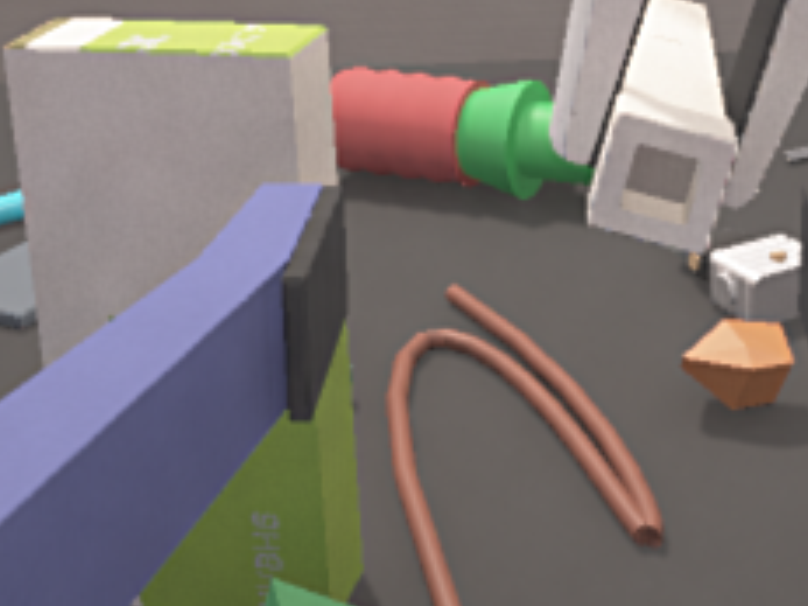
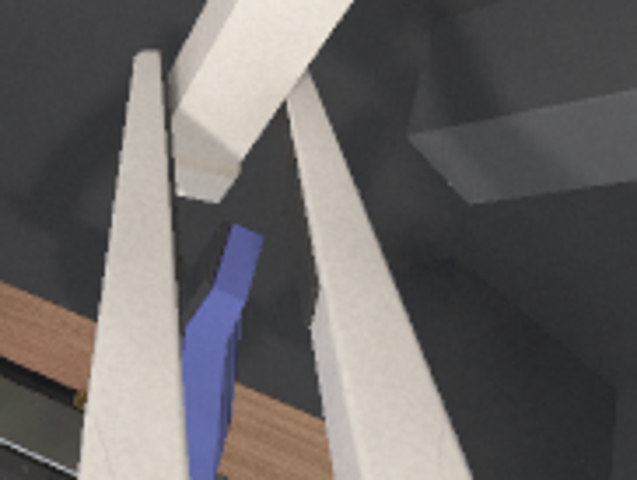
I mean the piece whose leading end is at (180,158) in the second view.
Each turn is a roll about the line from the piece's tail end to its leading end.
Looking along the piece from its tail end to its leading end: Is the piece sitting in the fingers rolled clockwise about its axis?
yes
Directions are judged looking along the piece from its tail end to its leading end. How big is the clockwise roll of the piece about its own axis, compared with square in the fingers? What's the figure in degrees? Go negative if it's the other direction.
5
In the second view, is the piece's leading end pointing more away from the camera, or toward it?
away
